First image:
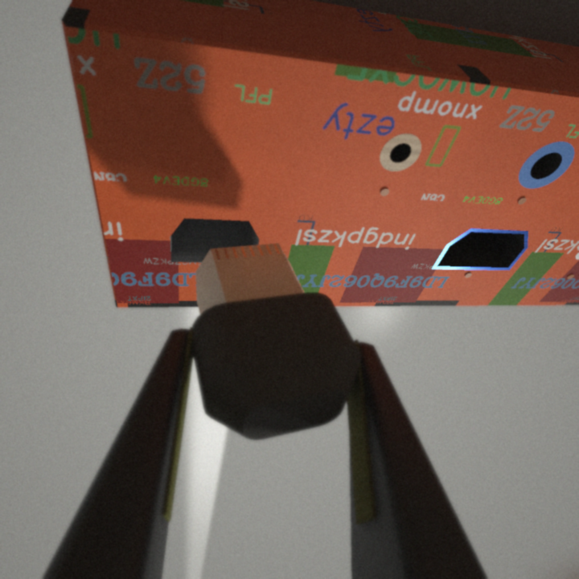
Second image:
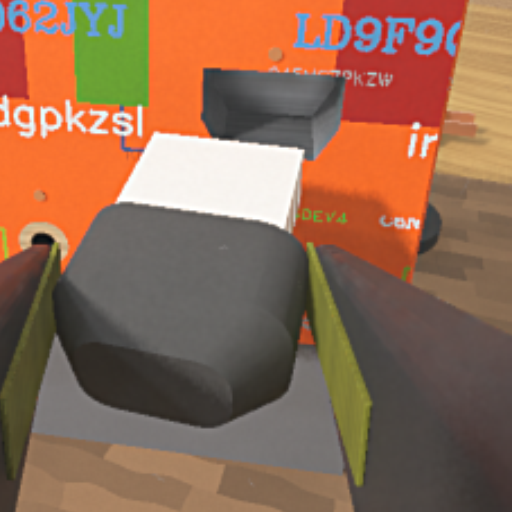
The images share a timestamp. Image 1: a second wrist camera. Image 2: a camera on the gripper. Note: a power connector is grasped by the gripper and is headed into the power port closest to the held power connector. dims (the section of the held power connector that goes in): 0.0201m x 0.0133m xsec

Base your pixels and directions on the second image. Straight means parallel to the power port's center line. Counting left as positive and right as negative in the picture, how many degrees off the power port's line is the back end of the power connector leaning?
7°

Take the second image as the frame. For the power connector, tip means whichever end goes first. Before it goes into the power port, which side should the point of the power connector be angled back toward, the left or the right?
It should be angled back toward the left.

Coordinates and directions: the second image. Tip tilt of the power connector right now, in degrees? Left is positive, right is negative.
-7°

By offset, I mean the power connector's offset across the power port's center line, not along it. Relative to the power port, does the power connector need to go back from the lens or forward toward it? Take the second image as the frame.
Forward toward the lens, 5 mm.

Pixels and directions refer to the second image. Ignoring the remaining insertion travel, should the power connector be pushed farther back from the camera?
No.

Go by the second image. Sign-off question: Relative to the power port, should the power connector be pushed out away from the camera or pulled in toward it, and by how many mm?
In toward the camera, 5 mm

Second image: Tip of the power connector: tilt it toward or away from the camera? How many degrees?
Away, 8°

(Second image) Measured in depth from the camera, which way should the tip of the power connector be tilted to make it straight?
Away from the camera

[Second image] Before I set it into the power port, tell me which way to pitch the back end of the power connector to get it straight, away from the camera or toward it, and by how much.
Toward the camera by 8°

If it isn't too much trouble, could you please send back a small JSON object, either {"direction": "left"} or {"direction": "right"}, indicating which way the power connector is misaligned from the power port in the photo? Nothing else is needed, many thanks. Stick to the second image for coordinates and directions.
{"direction": "left"}

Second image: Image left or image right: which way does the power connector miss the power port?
Image left

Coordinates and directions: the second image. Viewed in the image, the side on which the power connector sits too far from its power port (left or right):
Left

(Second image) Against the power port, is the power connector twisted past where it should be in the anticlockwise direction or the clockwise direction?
anticlockwise

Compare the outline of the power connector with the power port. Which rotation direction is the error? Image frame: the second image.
Counterclockwise

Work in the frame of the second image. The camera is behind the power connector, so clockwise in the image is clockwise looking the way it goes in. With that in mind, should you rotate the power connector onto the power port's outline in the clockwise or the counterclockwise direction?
Rotate it in the clockwise direction.
